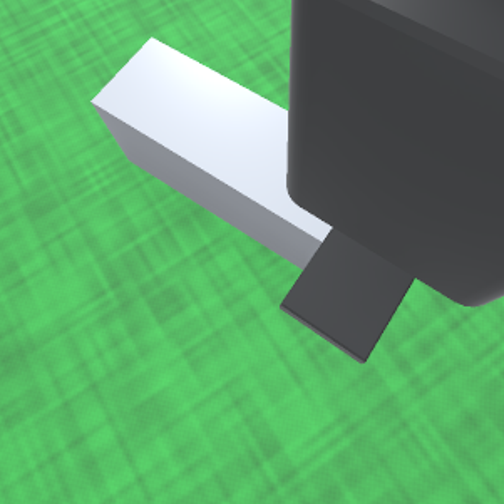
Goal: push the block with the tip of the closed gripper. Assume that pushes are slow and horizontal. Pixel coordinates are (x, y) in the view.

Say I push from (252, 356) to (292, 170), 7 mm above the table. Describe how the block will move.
It slides, and turns counterclockwise by about 45° (seen from above).
